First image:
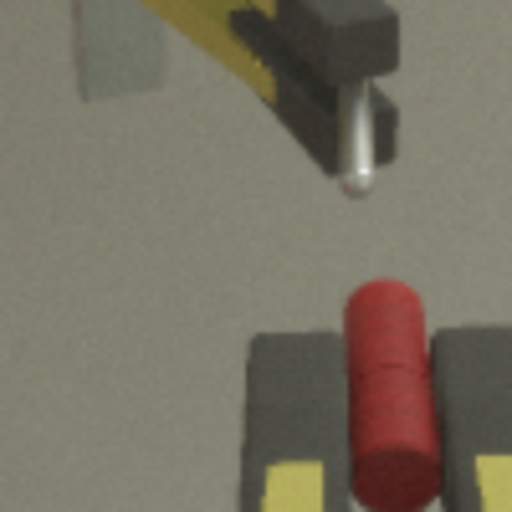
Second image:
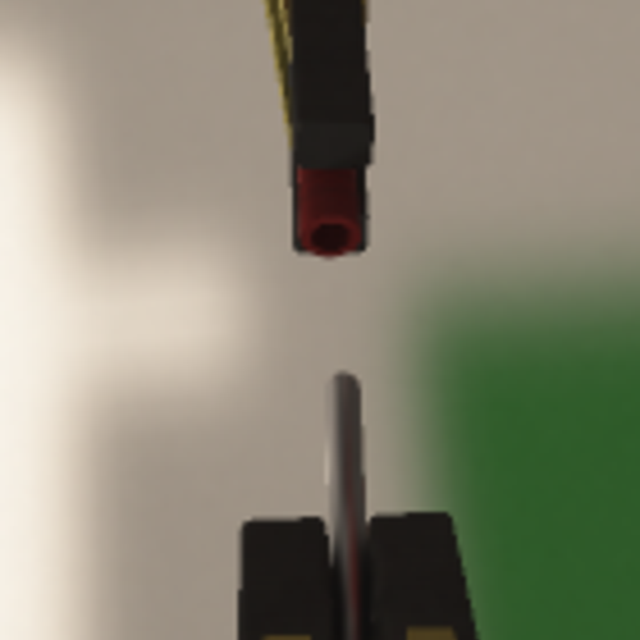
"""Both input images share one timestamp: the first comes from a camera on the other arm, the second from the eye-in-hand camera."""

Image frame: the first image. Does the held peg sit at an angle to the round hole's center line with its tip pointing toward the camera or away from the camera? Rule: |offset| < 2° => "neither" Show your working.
Tip at (358,191)
20 mm back along its center line: (354,106)
If it were straight, that would be at (353,110)
The difference has a component of 3.2 px toward the camera
At about 6.97 px/mm, that's 3.2 / 6.97 = 0.5 mm
Its back end leans asin(0.5 / 20) = 1° that way, so its tip points away from the camera
Final answer: neither
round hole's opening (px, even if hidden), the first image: (383,313)
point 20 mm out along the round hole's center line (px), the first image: (374,207)
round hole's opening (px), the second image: (330,237)
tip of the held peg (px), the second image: (342,375)
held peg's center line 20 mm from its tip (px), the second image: (348,528)
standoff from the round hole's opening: 24.0 mm
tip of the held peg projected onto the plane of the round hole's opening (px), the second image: (333,228)
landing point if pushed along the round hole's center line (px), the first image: (366,316)
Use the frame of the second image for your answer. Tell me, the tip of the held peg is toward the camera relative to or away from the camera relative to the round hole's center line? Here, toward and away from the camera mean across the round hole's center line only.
toward
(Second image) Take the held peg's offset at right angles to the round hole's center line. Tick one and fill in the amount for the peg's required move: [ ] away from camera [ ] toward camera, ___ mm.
Away from camera, 1.7 mm
